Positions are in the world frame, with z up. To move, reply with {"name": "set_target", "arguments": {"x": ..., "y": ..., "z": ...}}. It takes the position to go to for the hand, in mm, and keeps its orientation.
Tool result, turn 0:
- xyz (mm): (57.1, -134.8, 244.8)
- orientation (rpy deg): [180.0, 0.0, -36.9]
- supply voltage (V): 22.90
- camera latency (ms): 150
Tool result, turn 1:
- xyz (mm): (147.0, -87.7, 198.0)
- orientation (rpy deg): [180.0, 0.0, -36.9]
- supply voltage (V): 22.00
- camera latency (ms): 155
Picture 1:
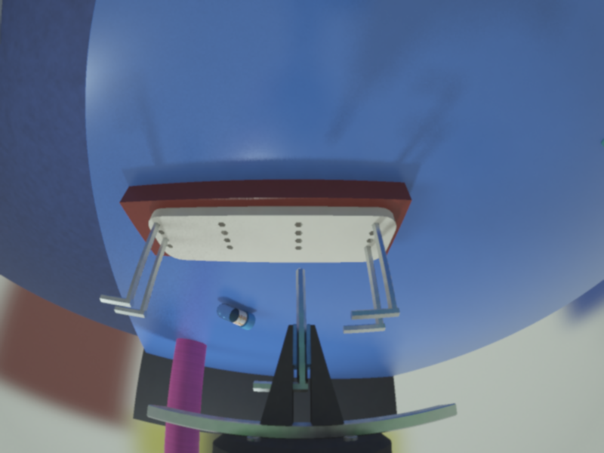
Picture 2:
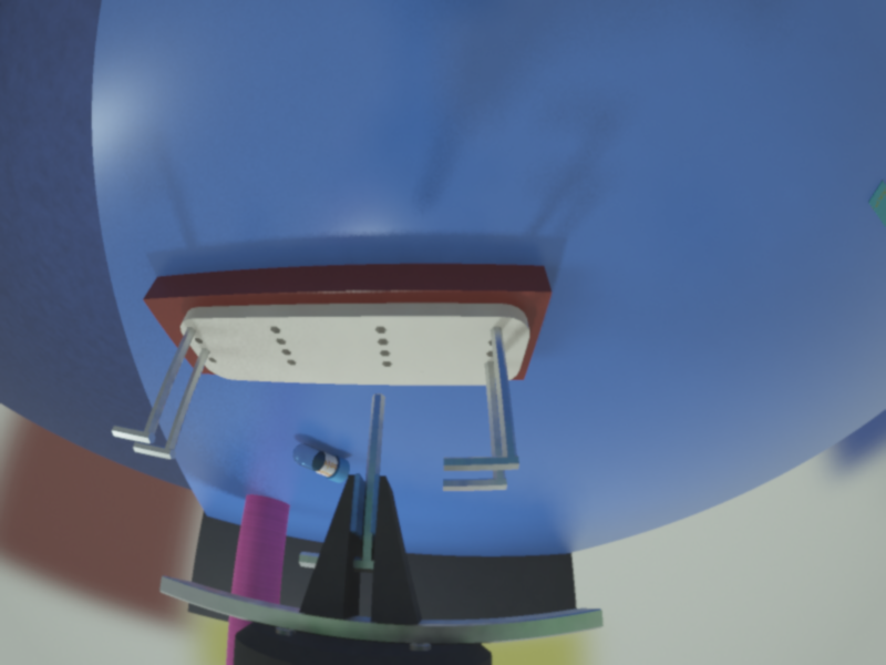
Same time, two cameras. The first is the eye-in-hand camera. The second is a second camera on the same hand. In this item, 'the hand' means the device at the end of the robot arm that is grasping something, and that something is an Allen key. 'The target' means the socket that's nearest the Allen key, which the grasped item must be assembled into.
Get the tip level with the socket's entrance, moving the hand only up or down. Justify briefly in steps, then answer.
Now at (147.0, -87.7, 198.0)
Move by (0.0, 0.0, -26.5)
x: 147.0 + 0.0 = 147.0
y: -87.7 + 0.0 = -87.7
z: 198.0 - 26.5 = 171.5
So: {"name": "set_target", "arguments": {"x": 147.0, "y": -87.7, "z": 171.5}}
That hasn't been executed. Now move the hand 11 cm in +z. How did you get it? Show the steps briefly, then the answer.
Now at (147.0, -87.7, 198.0)
Move by (0.0, 0.0, 110.0)
x: 147.0 + 0.0 = 147.0
y: -87.7 + 0.0 = -87.7
z: 198.0 + 110.0 = 308.0
So: {"name": "set_target", "arguments": {"x": 147.0, "y": -87.7, "z": 308.0}}
